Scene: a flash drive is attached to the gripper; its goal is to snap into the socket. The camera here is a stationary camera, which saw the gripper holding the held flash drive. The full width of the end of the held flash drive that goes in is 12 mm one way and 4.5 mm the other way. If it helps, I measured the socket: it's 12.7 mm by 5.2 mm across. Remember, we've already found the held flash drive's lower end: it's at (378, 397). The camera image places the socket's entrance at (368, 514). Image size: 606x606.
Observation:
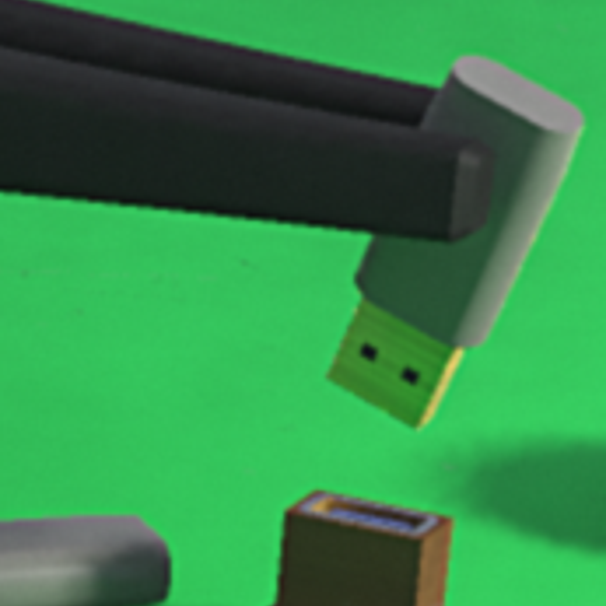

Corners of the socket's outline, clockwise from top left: (307, 509), (325, 497), (430, 518), (413, 531)
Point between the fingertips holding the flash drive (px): (507, 176)
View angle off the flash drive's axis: 60°
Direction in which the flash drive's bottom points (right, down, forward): [-0.26, 0.71, 0.65]
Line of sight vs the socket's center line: 71°
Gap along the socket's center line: 13.6 mm
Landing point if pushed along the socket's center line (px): (366, 514)
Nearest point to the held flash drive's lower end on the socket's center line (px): (380, 397)

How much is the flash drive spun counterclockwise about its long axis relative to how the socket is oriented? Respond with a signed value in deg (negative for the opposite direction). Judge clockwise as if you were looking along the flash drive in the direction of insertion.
1

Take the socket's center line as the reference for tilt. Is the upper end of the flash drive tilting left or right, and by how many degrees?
Right, 16 degrees

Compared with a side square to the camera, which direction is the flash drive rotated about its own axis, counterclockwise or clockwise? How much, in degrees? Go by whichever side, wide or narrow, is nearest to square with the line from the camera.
12° clockwise

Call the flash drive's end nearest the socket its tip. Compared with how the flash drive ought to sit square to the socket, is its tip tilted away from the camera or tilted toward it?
Away from the camera

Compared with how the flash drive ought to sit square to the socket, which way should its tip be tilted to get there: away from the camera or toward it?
Toward it
